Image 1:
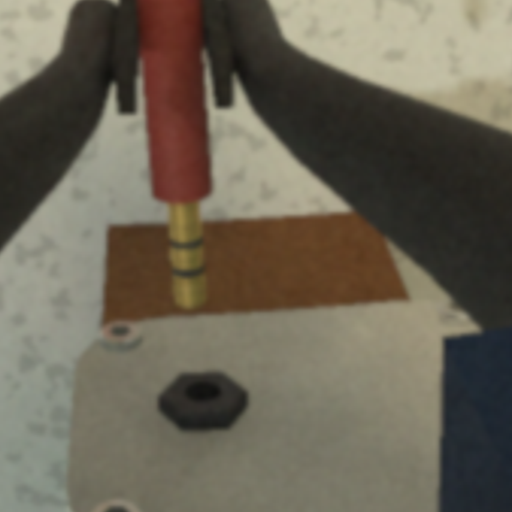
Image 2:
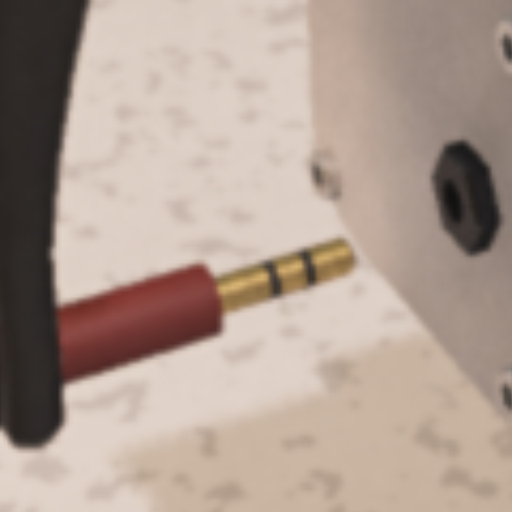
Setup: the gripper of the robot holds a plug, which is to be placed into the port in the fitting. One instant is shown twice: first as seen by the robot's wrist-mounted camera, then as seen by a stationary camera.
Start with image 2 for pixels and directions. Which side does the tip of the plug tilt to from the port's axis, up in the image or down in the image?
up
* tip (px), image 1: (191, 303)
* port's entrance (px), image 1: (202, 391)
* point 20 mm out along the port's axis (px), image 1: (195, 241)
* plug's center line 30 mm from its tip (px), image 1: (171, 50)
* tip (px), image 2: (349, 254)
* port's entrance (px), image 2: (453, 201)
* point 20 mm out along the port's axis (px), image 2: (254, 255)
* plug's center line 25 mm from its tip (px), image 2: (93, 335)
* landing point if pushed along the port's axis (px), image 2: (456, 224)
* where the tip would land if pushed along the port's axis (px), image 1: (195, 381)

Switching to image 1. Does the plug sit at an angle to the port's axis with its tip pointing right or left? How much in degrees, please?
right, 1.7 deg
